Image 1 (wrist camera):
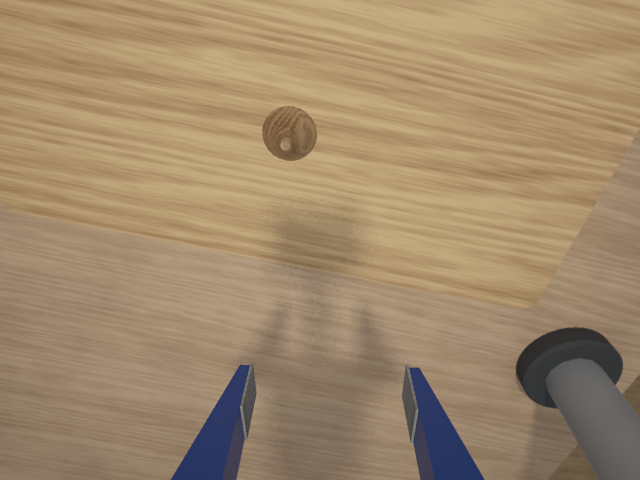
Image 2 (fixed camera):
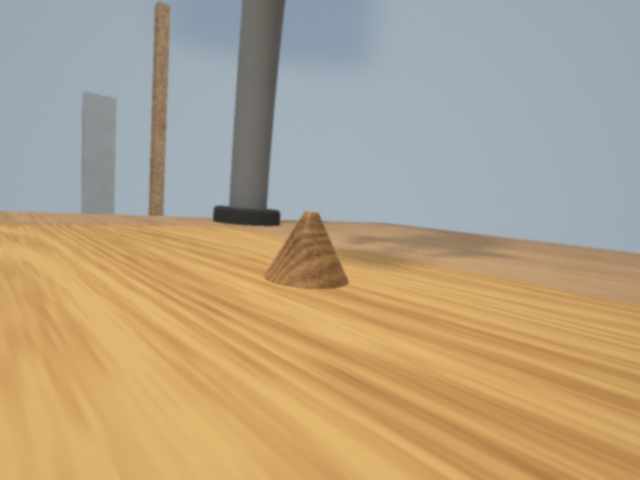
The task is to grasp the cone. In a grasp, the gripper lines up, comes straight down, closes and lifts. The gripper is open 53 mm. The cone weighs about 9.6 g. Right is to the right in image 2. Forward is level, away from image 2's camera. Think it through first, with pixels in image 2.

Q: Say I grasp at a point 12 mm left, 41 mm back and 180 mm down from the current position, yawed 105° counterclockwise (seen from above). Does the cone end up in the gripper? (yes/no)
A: Open fingertips: [251, 246] and [297, 237]
Their height above the table: 16 mm
Way in: clear.
The fingers overlap it by 3 mm from their tips.
They only catch its edge, so the first finger pushes it aside.
Answer: no
